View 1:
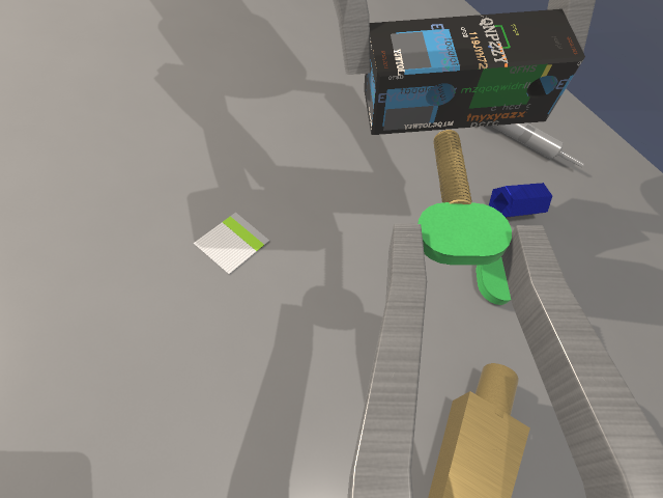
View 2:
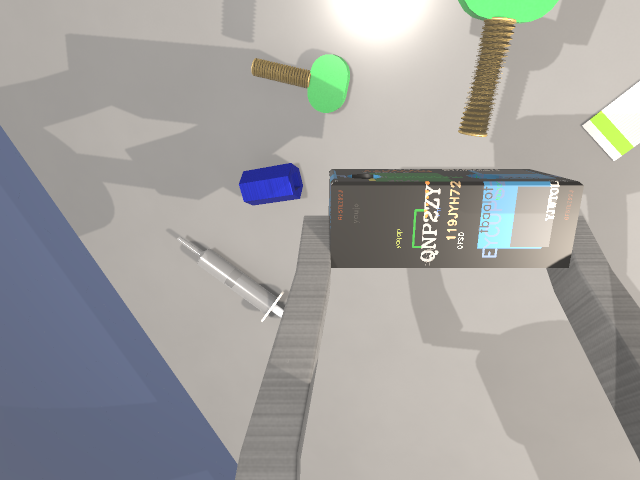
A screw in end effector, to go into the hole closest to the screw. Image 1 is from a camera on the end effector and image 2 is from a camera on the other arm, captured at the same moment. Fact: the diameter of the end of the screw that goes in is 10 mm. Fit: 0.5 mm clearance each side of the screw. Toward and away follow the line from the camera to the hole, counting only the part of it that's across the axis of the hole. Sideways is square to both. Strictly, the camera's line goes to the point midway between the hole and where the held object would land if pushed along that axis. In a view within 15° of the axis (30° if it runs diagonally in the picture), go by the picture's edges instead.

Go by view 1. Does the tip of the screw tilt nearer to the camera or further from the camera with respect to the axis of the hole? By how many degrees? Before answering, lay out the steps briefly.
If it were straight, the screw would be seen about 53° from end-on
It's seen about 44° from end-on
Its tail end leans 53 - 44 = 9° nearer to the camera, so its tip points further from the camera
Answer: further, 9 degrees
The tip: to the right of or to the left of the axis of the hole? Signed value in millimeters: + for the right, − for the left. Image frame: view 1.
-1.9
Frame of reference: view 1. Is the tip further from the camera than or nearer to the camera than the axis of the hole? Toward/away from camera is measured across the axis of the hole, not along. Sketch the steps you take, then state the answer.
View 1: tip at (446, 138), hole at (440, 94)
View 2: tip at (472, 134), hole at (485, 176)
Let g be the gap along the axis, d the offset away from view 1's camera, and s the offset to the right in view 1
s ≈ -1.9 mm
In view 1 it looks 16.2 mm out along the axis: 0.74 g + 0.67 d = 16.2
In view 2 it looks 13.8 mm out along the axis: 0.99 g + 0.09 d - 0.09 s = 13.8
Solving: g = 12.9 mm, d = 10.0 mm
Answer: further
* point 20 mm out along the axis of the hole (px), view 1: (451, 136)
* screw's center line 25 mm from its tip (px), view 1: (454, 188)
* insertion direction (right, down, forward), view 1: [-0.08, -0.90, 0.43]
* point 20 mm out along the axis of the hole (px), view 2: (492, 111)
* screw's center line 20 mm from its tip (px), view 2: (487, 70)
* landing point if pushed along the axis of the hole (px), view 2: (468, 172)
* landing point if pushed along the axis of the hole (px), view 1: (439, 113)
